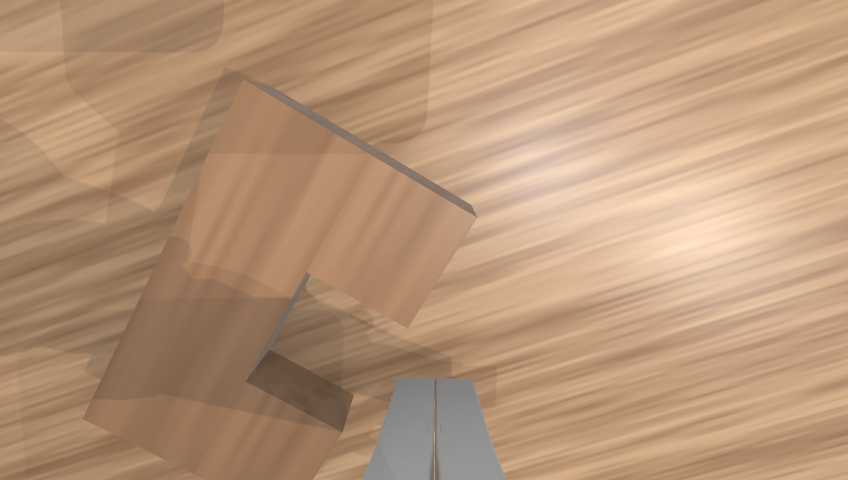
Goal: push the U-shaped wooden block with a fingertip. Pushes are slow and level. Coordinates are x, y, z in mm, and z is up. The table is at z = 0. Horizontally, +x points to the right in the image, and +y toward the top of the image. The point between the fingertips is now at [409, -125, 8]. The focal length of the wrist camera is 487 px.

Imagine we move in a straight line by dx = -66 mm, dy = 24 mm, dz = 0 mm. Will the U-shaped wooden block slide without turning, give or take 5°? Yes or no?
No

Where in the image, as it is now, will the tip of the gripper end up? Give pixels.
[145, 305]
